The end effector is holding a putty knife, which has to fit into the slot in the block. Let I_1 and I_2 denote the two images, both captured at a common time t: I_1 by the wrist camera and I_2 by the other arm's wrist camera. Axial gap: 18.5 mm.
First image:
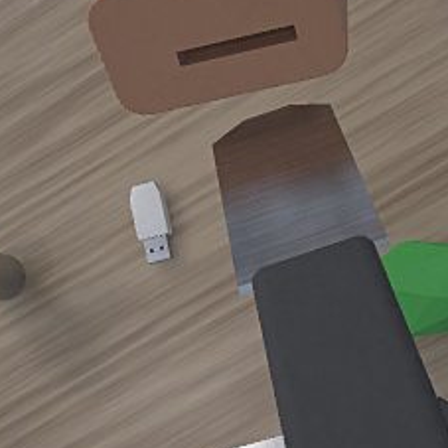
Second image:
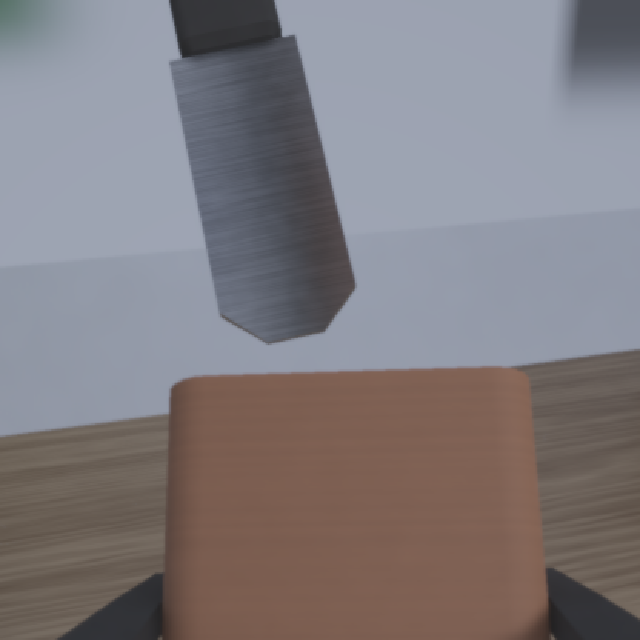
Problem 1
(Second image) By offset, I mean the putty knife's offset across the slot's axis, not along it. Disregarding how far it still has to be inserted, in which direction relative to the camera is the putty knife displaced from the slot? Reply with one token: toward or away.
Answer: away
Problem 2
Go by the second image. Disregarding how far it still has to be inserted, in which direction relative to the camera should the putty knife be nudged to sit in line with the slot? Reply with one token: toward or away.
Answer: toward
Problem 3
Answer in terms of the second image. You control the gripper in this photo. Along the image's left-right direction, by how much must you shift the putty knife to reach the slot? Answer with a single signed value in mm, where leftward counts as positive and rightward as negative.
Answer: -5.6 mm
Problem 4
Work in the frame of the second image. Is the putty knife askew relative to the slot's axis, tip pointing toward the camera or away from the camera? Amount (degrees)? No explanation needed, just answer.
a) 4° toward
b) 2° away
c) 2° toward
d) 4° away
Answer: b
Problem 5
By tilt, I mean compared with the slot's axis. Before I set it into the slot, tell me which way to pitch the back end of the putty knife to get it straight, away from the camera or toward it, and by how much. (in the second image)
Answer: Away from the camera by 2°
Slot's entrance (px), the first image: (236, 45)
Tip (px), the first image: (267, 114)
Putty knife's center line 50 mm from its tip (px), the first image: (299, 219)
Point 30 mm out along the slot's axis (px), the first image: (225, 106)
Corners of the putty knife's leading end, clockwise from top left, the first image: (243, 120), (290, 104), (292, 108), (245, 124)
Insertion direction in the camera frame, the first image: [0.04, -0.63, 0.78]
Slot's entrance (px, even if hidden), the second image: (326, 409)
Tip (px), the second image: (296, 337)
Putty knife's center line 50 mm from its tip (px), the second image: (248, 120)
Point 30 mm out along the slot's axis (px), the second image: (324, 259)
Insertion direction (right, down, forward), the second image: [0.00, 0.97, -0.25]
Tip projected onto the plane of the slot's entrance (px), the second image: (296, 426)
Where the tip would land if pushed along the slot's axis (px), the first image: (272, 77)
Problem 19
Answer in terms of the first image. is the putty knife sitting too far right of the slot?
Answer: yes
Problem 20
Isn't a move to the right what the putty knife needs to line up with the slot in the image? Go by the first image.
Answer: No
